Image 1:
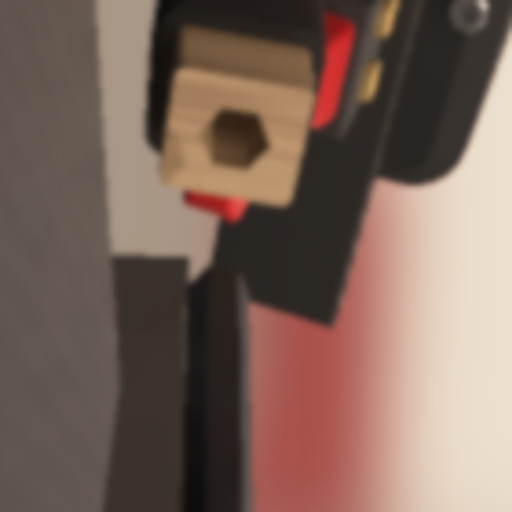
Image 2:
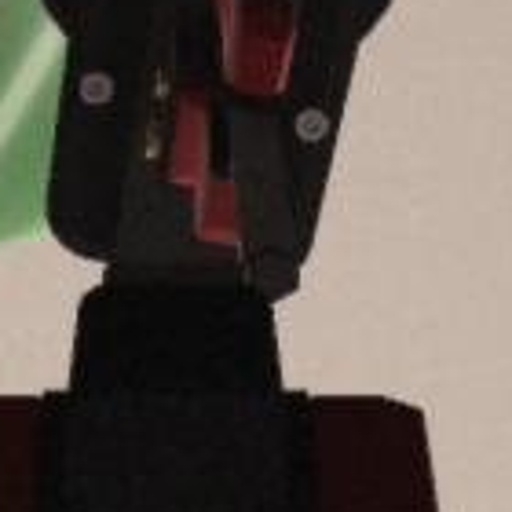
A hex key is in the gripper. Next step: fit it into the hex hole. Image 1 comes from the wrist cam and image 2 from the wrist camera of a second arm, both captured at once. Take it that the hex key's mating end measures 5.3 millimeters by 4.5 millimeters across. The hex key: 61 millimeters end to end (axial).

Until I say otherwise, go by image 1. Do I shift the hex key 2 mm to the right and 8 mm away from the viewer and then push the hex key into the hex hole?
No. That move goes the wrong way. Turn the hex key 2 degrees anticlockwise, as seen from its tail end. Shift the hex key 2 mm to the right and 8 mm toward the viewer. Then guide it straight in.
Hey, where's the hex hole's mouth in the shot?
(235, 139)
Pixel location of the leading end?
(217, 289)
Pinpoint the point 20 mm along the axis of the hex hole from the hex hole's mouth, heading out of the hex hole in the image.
(237, 277)
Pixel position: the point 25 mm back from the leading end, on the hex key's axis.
(217, 490)
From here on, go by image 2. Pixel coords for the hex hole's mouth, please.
(175, 333)
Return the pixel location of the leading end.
(271, 277)
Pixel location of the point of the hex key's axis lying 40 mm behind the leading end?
(250, 122)
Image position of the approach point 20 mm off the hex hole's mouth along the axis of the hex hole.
(175, 234)
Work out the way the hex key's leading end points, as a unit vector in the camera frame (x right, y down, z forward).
[0.00, 0.53, -0.85]
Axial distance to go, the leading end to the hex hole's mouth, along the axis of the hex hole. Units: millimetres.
10 mm
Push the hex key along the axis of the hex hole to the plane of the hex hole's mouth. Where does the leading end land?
(278, 331)
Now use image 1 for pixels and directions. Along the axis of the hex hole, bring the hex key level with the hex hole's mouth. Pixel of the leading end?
(217, 220)
